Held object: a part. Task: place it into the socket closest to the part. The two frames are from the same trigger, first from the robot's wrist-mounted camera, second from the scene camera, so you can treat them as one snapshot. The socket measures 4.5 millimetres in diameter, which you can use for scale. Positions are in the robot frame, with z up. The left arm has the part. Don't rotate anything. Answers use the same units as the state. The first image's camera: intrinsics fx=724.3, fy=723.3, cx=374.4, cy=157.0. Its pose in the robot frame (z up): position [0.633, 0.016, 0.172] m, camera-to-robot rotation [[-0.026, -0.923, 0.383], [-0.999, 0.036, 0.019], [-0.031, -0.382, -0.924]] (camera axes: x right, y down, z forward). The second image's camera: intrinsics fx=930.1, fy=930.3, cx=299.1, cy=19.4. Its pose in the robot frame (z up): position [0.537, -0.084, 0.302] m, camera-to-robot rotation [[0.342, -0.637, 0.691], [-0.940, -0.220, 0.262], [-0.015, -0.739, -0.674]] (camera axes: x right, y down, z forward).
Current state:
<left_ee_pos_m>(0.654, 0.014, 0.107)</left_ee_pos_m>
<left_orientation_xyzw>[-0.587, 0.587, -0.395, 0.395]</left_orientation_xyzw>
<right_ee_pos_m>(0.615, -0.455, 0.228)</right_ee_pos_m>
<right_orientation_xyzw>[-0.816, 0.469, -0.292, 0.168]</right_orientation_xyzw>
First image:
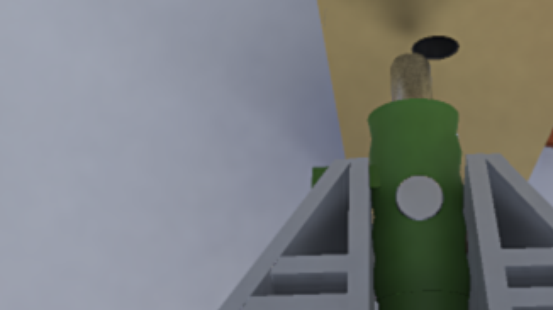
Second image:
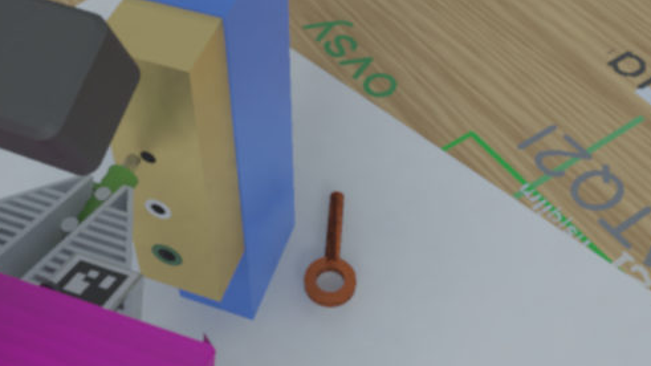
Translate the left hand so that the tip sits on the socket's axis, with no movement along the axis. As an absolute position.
(0.654, 0.011, 0.106)
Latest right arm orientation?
[-0.816, 0.469, -0.292, 0.168]
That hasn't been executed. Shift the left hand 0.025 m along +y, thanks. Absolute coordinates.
(0.654, 0.039, 0.107)
